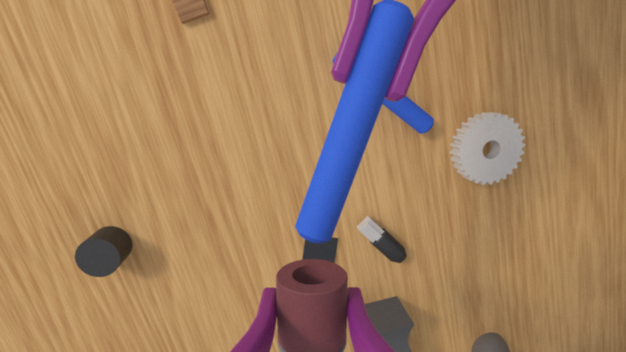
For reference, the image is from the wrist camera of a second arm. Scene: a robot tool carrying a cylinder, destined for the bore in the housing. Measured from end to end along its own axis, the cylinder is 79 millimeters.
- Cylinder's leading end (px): (311, 236)
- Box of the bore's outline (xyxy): [292, 265, 331, 284]
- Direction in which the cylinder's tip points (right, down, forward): [-0.33, 0.93, 0.17]
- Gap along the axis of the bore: 12.7 mm
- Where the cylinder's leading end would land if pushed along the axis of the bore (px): (311, 270)
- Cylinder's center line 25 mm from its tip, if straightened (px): (311, 166)
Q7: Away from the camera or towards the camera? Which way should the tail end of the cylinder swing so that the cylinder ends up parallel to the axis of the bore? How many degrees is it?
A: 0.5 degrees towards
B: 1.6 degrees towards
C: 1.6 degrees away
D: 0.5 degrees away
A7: B
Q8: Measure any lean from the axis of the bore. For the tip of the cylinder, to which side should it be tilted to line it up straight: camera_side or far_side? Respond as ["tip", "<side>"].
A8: ["tip", "far_side"]
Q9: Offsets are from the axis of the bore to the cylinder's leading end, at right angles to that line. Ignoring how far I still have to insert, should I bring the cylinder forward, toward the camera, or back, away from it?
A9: I should bring it forward.
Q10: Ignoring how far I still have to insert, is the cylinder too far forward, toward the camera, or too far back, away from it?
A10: It's too far back.
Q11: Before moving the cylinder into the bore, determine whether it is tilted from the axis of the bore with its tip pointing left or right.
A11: Left
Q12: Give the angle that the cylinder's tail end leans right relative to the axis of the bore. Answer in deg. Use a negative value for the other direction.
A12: 19.4
